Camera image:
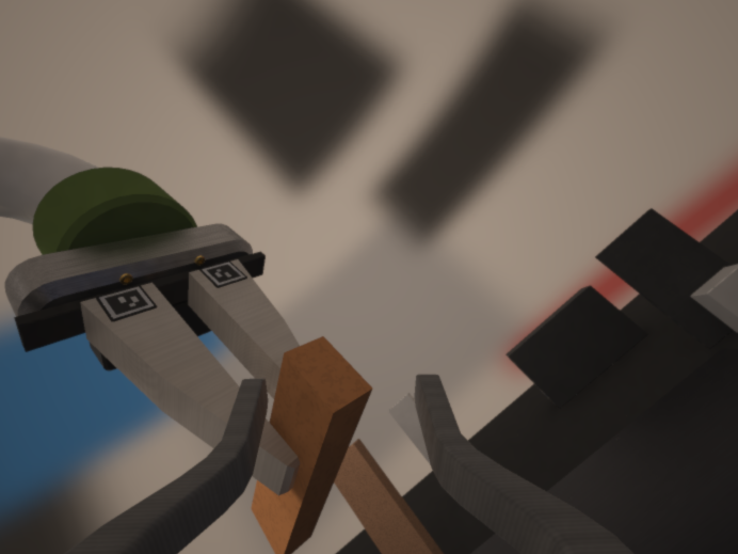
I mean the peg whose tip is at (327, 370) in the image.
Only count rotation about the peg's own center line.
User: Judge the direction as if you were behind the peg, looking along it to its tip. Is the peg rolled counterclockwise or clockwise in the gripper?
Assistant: counterclockwise

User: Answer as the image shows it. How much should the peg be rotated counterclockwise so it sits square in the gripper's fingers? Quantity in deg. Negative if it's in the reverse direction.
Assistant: 6

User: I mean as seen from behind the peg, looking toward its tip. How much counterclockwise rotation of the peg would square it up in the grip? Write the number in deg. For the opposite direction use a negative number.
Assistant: -6

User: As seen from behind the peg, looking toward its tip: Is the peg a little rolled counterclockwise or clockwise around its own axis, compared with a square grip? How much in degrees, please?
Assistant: counterclockwise, 6°
